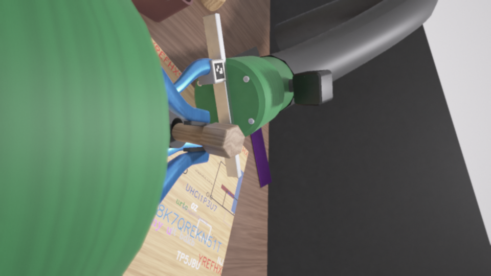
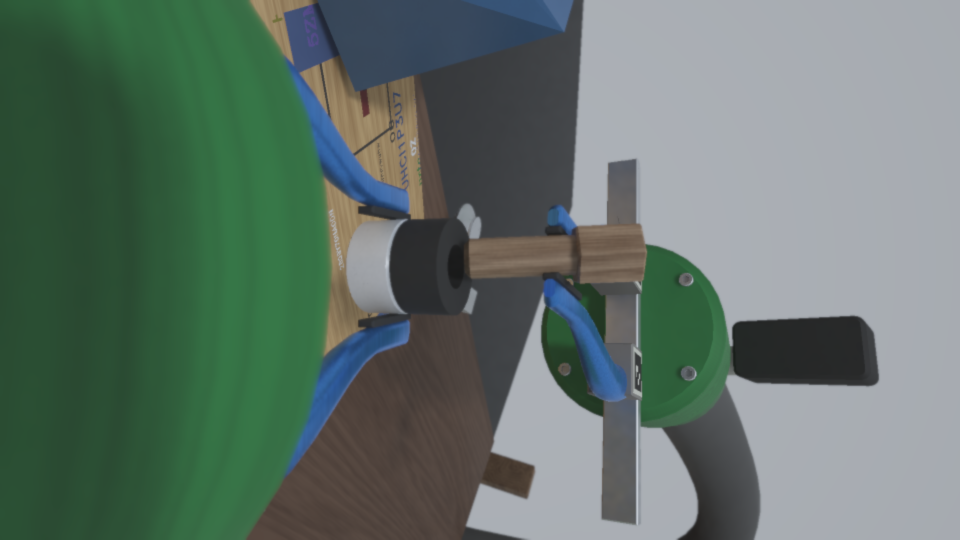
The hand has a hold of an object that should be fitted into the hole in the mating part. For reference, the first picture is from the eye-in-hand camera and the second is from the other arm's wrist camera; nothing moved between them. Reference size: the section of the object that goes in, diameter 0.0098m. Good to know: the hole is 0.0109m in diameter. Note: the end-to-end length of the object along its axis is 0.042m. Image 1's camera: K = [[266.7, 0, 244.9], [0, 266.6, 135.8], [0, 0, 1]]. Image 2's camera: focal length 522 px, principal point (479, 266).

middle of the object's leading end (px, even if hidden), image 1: (178, 131)
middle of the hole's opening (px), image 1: (177, 127)
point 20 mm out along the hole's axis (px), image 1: (208, 126)
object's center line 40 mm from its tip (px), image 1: (230, 141)
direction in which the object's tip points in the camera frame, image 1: [-0.76, -0.12, 0.64]
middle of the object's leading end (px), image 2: (465, 258)
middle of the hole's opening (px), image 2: (456, 266)
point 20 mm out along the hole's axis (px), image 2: (537, 266)
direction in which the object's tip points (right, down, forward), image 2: [-1.00, 0.04, 0.04]
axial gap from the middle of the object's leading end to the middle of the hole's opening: 1.5 mm
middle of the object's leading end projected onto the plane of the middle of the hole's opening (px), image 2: (459, 258)
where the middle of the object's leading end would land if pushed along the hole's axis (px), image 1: (176, 131)
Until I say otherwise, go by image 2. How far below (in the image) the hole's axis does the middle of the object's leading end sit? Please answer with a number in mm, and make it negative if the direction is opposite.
-1.9
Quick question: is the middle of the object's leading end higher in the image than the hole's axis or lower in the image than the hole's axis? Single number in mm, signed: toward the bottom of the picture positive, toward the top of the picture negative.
-1.9
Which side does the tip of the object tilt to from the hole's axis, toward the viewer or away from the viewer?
toward
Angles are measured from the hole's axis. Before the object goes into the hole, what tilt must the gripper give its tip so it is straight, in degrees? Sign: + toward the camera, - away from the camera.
-16.8°
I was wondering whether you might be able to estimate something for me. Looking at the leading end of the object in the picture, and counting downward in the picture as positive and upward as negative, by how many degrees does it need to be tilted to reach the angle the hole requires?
-1.9°
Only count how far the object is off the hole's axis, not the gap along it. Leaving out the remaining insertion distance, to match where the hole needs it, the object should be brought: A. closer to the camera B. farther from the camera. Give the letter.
A
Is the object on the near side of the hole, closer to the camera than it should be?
No
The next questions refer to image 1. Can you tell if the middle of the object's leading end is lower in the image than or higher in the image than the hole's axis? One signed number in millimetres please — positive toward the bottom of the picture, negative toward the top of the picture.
2.4
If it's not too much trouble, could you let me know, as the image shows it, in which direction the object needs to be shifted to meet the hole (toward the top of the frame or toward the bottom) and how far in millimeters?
Toward the top of the frame, 2.4 mm
